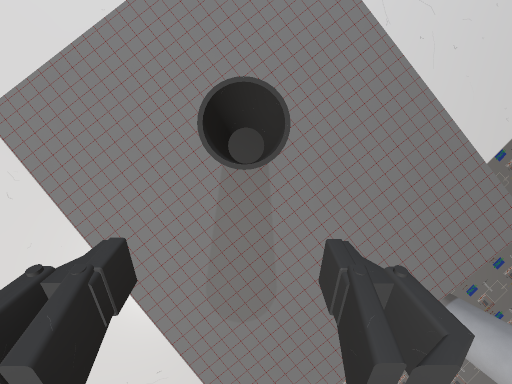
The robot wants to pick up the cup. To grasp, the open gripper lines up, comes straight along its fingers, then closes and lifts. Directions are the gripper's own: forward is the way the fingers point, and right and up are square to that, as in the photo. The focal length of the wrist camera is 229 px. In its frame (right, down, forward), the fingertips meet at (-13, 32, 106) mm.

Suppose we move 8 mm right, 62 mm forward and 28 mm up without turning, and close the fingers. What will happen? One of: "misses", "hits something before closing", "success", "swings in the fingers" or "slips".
slips
